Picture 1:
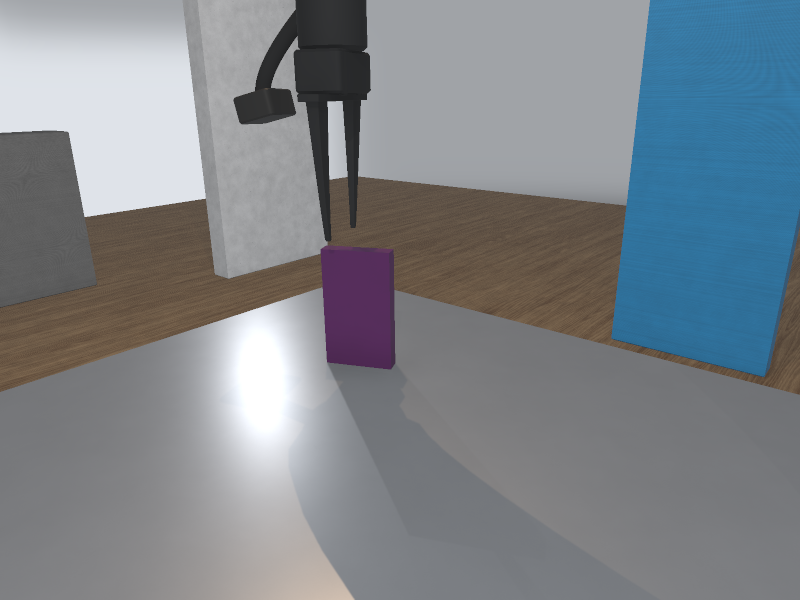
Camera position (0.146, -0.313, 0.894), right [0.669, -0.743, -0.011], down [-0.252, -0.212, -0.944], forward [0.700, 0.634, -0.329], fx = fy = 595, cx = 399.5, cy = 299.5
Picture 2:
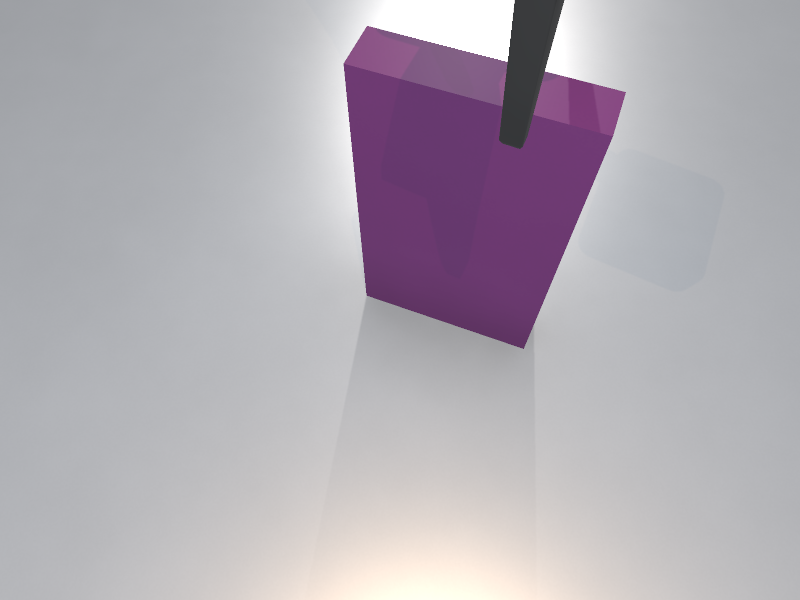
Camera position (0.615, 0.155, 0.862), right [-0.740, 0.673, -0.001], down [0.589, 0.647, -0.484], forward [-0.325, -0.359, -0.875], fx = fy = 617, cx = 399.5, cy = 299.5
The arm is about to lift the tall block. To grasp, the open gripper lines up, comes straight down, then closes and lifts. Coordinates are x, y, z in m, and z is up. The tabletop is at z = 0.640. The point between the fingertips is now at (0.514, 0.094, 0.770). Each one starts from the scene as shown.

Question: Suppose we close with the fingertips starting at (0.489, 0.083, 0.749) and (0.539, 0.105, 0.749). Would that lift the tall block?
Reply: Yes

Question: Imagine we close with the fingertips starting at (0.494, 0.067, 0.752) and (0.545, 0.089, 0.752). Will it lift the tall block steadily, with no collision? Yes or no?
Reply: Yes

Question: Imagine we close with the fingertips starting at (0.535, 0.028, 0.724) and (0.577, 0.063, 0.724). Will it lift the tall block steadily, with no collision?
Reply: No

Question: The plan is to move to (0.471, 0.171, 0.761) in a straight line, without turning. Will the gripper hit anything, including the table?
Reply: No

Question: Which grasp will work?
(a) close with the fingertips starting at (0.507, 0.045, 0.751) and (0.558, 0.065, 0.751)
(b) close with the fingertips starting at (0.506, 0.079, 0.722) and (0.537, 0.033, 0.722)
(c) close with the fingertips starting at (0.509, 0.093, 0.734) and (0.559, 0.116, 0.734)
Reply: (a)

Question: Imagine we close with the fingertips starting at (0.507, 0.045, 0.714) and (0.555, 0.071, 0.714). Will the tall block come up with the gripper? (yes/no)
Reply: yes

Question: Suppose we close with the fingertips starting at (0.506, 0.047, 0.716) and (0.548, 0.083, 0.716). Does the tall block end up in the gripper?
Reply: Yes

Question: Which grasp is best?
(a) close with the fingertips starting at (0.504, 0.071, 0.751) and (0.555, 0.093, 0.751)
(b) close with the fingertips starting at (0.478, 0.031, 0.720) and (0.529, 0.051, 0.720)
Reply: (a)
